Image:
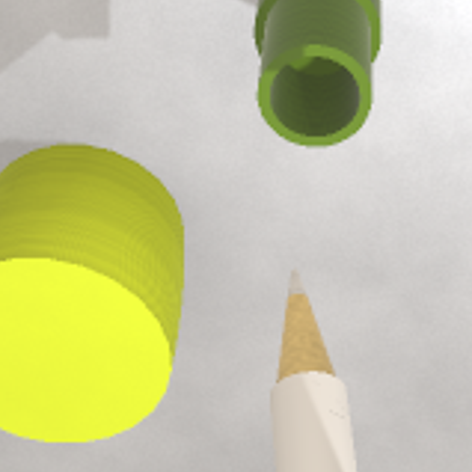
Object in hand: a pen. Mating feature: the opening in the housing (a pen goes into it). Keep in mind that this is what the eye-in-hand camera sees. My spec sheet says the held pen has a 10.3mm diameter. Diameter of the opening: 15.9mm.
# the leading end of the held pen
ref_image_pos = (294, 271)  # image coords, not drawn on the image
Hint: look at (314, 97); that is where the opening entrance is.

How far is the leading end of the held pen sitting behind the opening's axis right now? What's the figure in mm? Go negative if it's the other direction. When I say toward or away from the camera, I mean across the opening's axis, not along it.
-0.6

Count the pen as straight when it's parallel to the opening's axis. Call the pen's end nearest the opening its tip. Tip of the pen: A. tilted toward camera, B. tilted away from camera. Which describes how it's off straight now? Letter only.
A

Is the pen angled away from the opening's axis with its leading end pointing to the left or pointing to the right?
left

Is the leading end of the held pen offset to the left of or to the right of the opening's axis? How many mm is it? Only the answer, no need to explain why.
1.7 mm left

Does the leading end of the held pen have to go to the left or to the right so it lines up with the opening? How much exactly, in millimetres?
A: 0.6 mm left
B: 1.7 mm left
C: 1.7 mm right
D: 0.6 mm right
C
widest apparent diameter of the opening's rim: 91 px
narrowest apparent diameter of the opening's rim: 80 px
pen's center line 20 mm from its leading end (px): (306, 382)
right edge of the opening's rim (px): (360, 100)
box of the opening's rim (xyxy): [269, 56, 360, 136]
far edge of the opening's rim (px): (312, 136)
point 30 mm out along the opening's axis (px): (310, 191)
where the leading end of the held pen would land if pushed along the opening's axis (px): (305, 93)
